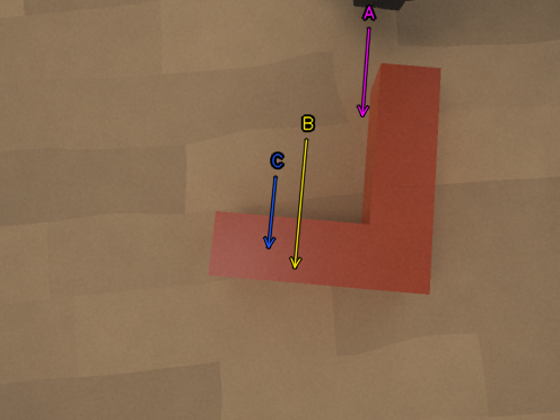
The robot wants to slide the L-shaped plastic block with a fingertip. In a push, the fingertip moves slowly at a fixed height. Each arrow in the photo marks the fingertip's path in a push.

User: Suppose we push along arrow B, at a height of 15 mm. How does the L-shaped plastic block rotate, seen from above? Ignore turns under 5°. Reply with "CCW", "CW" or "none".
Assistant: CCW

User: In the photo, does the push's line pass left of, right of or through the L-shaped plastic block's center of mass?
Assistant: Left of it

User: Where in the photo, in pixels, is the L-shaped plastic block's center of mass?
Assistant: (355, 207)

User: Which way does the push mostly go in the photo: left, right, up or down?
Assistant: down

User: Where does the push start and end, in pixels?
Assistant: From (306, 139) to (294, 267)
